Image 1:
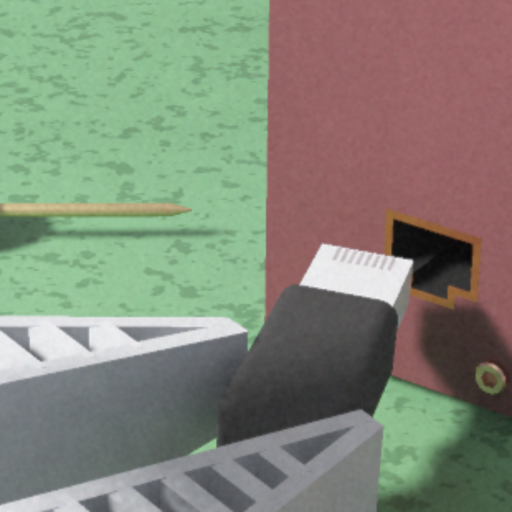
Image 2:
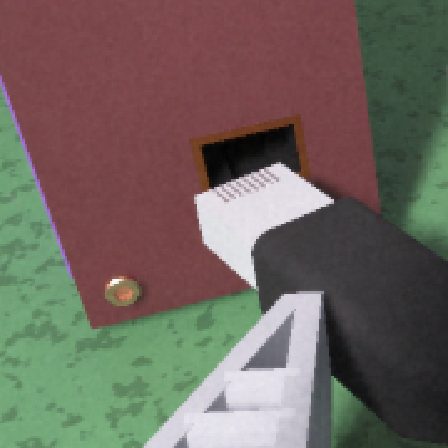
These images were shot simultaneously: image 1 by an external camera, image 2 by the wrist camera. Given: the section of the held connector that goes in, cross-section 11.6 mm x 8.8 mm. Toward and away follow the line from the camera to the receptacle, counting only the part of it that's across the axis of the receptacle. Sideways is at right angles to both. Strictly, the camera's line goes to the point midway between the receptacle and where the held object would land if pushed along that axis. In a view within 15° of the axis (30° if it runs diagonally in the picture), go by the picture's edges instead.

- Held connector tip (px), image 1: x=365, y=274
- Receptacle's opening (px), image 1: x=431, y=255
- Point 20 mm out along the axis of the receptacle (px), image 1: x=347, y=316
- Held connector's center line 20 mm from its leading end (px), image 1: x=327, y=352
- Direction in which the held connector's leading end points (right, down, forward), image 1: [0.11, -0.46, 0.88]
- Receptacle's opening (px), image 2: x=251, y=158
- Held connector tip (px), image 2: x=240, y=202
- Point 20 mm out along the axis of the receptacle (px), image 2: x=285, y=241
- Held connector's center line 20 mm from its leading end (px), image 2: x=334, y=275
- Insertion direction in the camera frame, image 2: [-0.32, -0.57, 0.76]
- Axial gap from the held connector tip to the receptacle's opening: 11 mm
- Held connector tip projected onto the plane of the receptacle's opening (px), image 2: x=225, y=159
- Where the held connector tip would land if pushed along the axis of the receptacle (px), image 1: x=410, y=243

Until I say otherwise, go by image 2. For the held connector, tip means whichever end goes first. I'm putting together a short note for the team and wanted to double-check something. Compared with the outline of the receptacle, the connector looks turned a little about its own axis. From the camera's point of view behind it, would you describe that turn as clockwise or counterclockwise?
Clockwise

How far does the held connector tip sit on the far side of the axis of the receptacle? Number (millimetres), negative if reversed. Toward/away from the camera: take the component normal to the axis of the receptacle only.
-1

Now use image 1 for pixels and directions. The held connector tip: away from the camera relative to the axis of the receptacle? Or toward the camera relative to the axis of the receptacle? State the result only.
Away

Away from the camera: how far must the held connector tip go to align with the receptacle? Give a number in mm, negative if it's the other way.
-2
